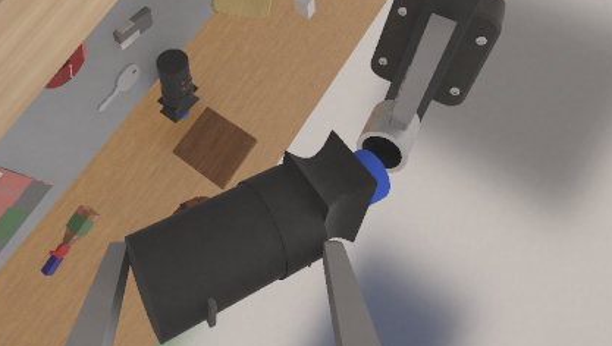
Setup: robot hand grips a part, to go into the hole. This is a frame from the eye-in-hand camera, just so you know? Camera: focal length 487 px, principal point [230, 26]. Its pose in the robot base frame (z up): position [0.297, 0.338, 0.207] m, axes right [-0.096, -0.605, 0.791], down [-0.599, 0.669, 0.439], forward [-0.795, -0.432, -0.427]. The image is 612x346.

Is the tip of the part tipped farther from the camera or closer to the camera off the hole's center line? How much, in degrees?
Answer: 7 deg closer
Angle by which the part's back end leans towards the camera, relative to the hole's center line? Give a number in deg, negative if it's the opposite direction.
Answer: -7
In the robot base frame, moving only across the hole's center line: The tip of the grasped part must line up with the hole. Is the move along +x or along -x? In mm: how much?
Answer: 25.1 mm -x
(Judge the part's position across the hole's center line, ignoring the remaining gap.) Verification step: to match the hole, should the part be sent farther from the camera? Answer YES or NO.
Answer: YES
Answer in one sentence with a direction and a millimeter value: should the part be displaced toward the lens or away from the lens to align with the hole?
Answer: It should be displaced 27.1 mm away from the lens.
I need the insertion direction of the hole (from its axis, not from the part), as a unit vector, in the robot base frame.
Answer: [-0.38, -0.92, -0.11]
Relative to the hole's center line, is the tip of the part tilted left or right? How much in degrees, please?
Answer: 31 deg right
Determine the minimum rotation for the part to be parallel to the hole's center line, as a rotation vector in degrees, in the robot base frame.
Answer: [28, -11, -7]
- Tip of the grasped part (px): [372, 172]
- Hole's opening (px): [381, 152]
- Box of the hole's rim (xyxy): [361, 136, 401, 168]
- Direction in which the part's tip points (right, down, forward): [0.88, -0.27, 0.40]
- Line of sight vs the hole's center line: 43 deg
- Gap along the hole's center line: 38.8 mm
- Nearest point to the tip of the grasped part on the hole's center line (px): [349, 224]
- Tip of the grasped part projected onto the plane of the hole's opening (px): [402, 103]
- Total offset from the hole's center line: 27.1 mm
